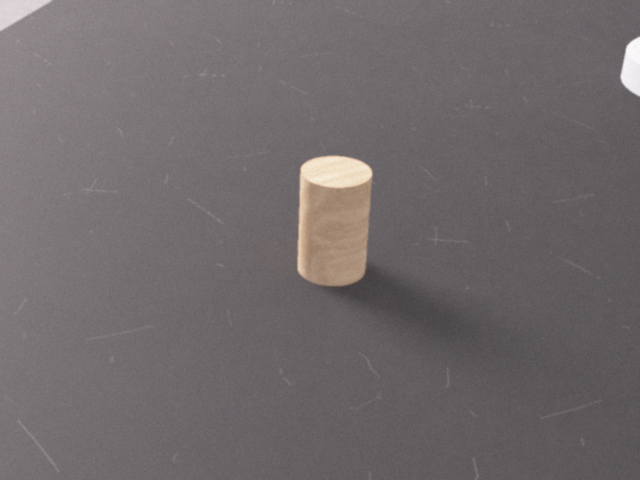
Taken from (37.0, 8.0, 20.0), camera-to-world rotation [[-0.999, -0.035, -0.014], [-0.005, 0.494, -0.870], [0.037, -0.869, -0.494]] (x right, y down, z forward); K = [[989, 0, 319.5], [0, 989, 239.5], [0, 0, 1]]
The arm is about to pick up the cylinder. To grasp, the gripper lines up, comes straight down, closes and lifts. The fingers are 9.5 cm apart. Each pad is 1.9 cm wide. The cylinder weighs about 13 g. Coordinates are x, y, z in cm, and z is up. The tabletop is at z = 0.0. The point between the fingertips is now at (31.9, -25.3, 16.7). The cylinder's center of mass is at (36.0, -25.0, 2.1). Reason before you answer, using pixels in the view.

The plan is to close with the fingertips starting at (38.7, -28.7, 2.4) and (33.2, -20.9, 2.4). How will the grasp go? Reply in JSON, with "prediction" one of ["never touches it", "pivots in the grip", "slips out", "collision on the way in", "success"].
Open fingertips: (267, 168) and (415, 271)
Their height above the table: 2.4 cm
Way in: clear.
The fingers overlap it by 1.7 cm from their tips.
Width at the pads: 2.5 cm
Once gripped, the pads press on it head-on.
Weight: about 13 g
Center of mass: (333, 221), 0.1 cm horizontally from the middle of where it's gripped
The pads can hold that.
Answer: {"prediction": "success"}
